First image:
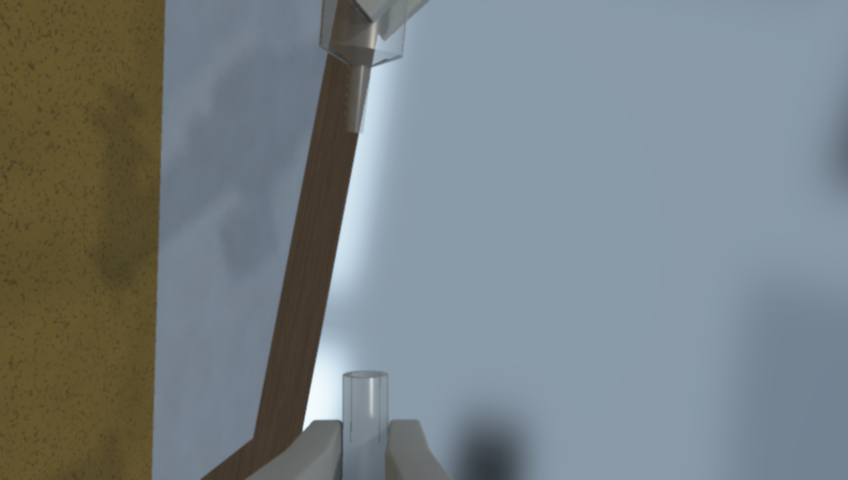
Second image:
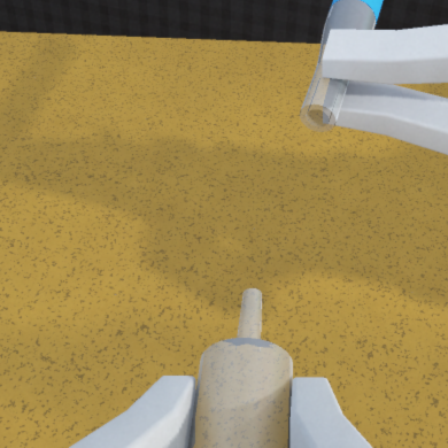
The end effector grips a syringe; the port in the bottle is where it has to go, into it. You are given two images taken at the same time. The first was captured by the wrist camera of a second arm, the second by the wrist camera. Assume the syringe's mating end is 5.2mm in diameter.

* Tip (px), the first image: (353, 132)
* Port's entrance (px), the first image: (365, 374)
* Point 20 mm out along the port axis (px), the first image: (366, 283)
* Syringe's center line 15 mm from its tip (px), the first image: (360, 64)
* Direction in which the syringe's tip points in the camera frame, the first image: [-0.11, 0.98, 0.19]
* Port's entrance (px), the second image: (317, 118)
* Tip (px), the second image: (252, 294)
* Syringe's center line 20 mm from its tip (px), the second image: (245, 374)
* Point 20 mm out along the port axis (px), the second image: (298, 172)
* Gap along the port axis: 54.2 mm
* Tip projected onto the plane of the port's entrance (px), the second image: (311, 125)
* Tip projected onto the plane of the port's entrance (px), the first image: (352, 372)

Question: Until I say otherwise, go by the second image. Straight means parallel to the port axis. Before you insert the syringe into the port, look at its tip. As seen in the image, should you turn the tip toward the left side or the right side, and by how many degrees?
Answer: The right side, 12 degrees

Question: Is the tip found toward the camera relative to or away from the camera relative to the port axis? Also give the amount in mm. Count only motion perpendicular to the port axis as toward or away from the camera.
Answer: Away, 3.4 mm

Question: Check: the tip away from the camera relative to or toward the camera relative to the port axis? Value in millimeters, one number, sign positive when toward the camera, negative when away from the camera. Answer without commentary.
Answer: -3.4

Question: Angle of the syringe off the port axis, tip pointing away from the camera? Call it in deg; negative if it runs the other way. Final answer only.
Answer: 10

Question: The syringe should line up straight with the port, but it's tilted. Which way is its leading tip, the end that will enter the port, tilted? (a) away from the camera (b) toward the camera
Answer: a

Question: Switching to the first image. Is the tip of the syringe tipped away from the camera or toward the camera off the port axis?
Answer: Away
